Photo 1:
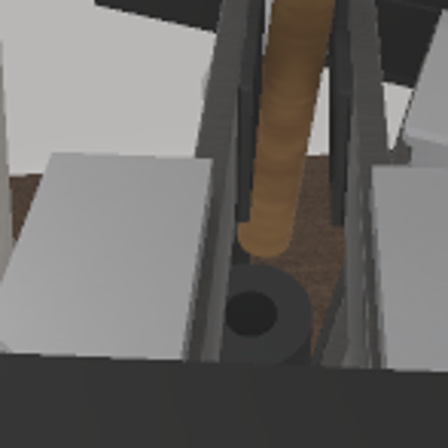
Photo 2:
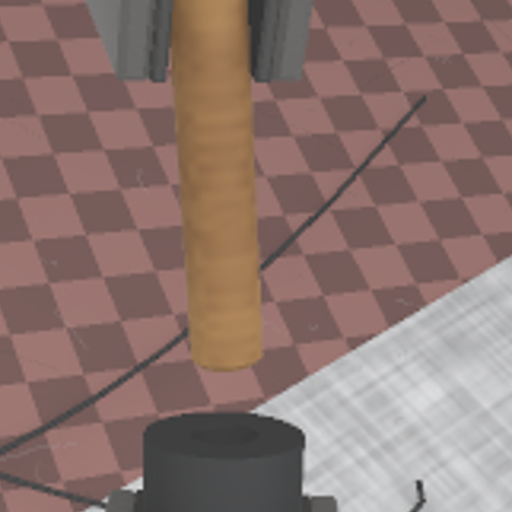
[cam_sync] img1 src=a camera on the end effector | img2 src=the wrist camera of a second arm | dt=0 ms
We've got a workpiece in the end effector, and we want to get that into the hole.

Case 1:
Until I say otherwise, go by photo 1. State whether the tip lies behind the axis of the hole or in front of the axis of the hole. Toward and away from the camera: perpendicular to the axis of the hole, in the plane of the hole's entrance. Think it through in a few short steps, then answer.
Photo 1: tip at (263, 239), hole at (250, 313)
Photo 2: tip at (227, 362), hole at (224, 434)
Let g be the gap along the axis, d the offset away from photo 1's camera, and s the offset to the right in photo 1
s ≈ 1.6 mm
In photo 1 it looks 9.9 mm out along the axis: 0.56 g + 0.83 d - 0.01 s = 9.9
In photo 2 it looks 7.2 mm out along the axis: 0.96 g - 0.28 d - 0.09 s = 7.2
Solving: g = 9.3 mm, d = 5.7 mm
Answer: Behind
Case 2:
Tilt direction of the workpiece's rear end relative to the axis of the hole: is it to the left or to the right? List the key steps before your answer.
Tip at (263, 239)
30 mm back along its center line: (290, 80)
If it were straight, that would be at (266, 87)
The difference has a component of 24.3 px to the right
At about 8.24 px/mm, that's 24.3 / 8.24 = 2.9 mm
Its rear end leans asin(2.9 / 30) = 6° that way, so its tip points to the left
Answer: Right
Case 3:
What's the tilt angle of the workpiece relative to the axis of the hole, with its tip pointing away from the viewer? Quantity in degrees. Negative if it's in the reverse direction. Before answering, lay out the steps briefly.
If it were straight, the workpiece would be seen about 37° from end-on
It's seen about 41° from end-on
Its rear end leans 41 - 37 = 4° away from the viewer, so its tip points toward the viewer
Answer: -4
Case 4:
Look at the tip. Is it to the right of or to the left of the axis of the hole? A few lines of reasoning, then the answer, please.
Tip at (263, 239), hole at (250, 313)
Gap along the axis ≈ 9.4 mm
Pushed straight in, it lands at (262, 280)
Its miss has a component of 11.6 px to the right
Scale that way ≈ 7.15 px/mm
Offset = 11.6 / 7.15 = 1.6 mm
Answer: Right
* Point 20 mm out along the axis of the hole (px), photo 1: (251, 224)
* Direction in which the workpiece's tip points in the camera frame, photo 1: [-0.12, 0.74, 0.66]
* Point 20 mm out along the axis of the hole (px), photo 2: (229, 245)
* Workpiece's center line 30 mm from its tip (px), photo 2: (209, 47)
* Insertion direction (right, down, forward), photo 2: [-0.02, 0.92, 0.38]
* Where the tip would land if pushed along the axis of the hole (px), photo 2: (225, 450)
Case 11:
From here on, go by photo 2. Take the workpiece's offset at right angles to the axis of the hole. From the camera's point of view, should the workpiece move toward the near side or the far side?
Toward the far side.
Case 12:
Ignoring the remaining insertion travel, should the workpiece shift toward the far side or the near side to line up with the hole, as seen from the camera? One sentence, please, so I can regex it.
It should shift toward the far side.
